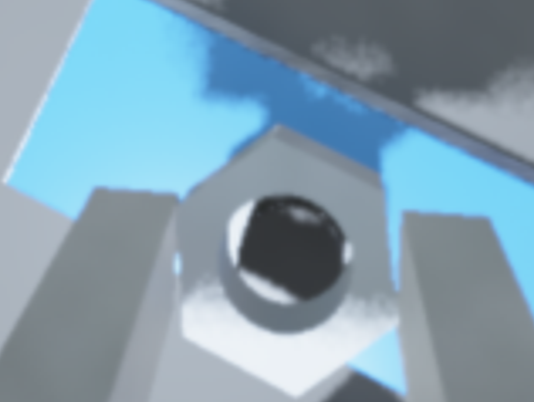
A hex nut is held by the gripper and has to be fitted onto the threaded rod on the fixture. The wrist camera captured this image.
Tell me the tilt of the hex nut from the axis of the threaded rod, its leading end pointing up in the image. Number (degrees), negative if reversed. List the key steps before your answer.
Leading end at (289, 238)
10 mm back along its center line: (286, 252)
If it were straight, that would be at (287, 251)
The difference has a component of 1.4 px down in the image
At about 6.75 px/mm, that's 1.4 / 6.75 = 0.2 mm
Its rear end leans asin(0.2 / 10) = 1° that way, so its leading end points up in the image
So: 1

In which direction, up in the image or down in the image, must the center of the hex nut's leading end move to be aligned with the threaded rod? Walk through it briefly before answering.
Leading end at (289, 238), threaded rod at (290, 262)
Gap along the axis ≈ 11.8 mm
Pushed straight on, it lands at (292, 224)
Its miss has a component of 37.5 px up in the image
Scale that way ≈ 5.98 px/mm
Offset = 37.5 / 5.98 = 6.3 mm
So: Down

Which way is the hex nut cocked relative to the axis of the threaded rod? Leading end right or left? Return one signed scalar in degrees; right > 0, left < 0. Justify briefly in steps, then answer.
Leading end at (289, 238)
10 mm back along its center line: (286, 252)
If it were straight, that would be at (287, 251)
The difference has a component of 0.3 px left
At about 6.4 px/mm, that's 0.3 / 6.4 = 0.0 mm
Its rear end leans asin(0.0 / 10) = 0° that way
So: 0

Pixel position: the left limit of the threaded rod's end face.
(238, 261)

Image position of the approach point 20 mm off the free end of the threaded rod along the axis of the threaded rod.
(284, 291)
